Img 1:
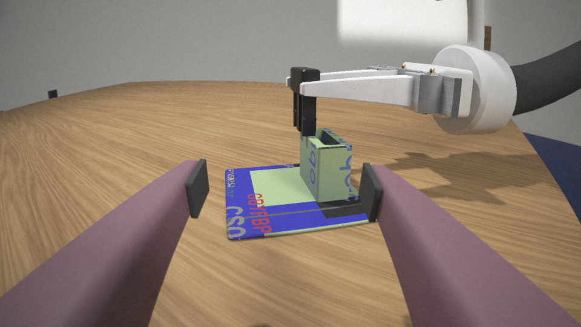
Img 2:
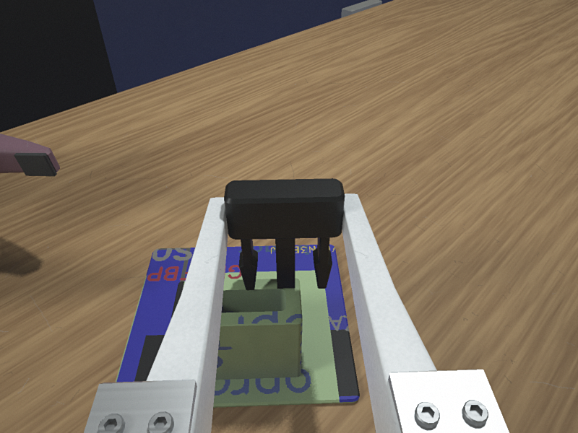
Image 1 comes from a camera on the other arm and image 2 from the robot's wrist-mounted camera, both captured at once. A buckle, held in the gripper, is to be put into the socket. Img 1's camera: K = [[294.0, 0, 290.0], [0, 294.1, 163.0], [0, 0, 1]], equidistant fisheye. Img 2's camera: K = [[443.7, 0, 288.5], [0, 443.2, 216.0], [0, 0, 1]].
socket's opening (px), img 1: (323, 136)
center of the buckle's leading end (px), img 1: (303, 130)
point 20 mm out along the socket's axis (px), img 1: (324, 102)
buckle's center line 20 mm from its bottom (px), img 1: (304, 98)
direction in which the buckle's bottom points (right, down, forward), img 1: [0.00, 0.93, 0.36]
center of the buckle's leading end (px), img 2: (285, 280)
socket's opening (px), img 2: (237, 300)
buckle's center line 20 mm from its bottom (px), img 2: (285, 236)
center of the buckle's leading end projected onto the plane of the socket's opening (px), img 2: (285, 281)
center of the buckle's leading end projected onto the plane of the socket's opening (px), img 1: (303, 130)

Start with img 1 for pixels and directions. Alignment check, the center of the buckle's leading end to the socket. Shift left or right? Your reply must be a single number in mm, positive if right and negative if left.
+12.2

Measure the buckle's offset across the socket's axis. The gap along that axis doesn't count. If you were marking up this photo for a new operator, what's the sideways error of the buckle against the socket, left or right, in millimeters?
Left, 12.2 mm

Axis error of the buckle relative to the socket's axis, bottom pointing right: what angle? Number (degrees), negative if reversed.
0

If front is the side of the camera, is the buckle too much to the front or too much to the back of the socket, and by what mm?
Too much to the back, 12.8 mm.

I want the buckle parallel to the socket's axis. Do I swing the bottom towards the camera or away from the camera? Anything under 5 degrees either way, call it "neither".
neither

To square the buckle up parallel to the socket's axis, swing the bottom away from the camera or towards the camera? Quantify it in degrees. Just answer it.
0 degrees

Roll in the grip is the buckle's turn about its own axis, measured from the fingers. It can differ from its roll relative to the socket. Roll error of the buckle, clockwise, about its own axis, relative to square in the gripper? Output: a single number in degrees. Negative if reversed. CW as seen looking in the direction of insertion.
+1

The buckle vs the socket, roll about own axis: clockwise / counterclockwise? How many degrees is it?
1 degree clockwise

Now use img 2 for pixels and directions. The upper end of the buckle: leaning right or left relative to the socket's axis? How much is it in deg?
0 degrees
